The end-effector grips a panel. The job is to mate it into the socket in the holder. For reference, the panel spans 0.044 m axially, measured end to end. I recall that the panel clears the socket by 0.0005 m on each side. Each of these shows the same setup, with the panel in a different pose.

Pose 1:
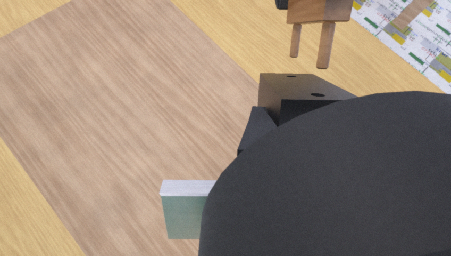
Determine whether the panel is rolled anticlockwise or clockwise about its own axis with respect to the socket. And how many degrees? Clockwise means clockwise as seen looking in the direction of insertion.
0.0 degrees
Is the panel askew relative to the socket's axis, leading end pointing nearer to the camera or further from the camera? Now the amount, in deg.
0.0 degrees
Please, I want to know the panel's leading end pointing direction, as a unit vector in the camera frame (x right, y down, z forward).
[-0.02, 0.93, 0.37]

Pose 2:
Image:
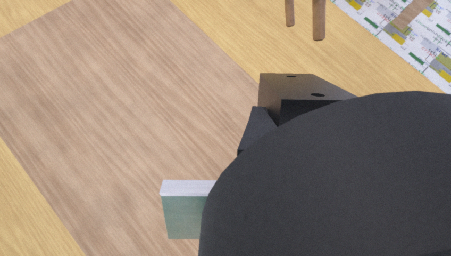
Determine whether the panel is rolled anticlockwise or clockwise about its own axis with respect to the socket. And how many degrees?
0.8 degrees anticlockwise
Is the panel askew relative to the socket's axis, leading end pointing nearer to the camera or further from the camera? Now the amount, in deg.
10.8 degrees further
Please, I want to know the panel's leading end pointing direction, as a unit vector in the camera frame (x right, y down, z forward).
[0.18, 0.85, 0.49]
